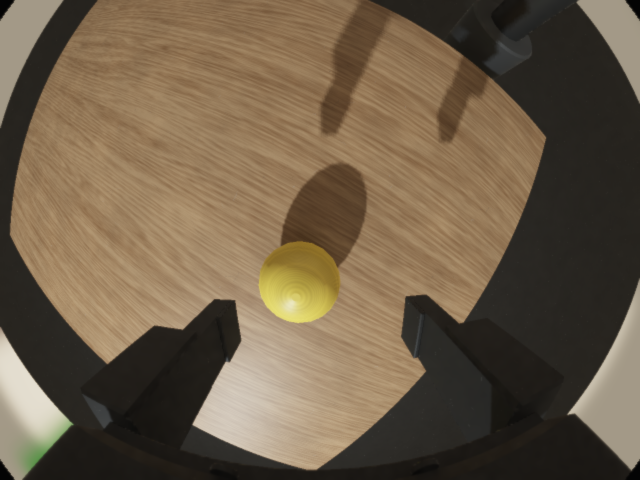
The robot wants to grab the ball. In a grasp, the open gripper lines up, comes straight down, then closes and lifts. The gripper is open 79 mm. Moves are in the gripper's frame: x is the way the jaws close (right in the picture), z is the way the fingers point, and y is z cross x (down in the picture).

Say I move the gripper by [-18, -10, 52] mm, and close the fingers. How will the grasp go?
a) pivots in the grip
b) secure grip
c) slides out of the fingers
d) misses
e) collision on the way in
b
